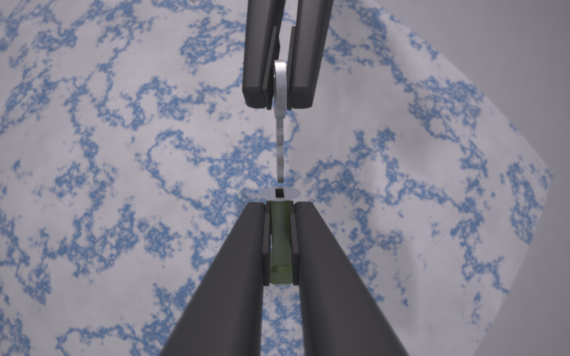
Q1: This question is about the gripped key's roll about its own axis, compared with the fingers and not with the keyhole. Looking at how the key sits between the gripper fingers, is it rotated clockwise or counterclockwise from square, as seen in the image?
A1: Counterclockwise
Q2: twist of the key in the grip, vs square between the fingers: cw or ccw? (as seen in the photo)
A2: ccw
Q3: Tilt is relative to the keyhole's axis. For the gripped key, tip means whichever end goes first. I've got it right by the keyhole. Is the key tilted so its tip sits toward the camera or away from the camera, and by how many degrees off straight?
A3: Tip away from the camera, 3.0°
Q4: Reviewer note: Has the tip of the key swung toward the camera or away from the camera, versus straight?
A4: The tip has swung 3.0° away from the camera.
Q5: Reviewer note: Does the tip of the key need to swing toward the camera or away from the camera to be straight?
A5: The tip needs to swing 3.0° toward the camera.
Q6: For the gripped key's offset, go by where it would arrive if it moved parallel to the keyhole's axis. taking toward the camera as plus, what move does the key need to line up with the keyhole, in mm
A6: +11 mm
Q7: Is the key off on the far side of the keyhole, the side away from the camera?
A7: Yes
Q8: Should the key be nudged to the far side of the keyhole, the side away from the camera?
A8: No
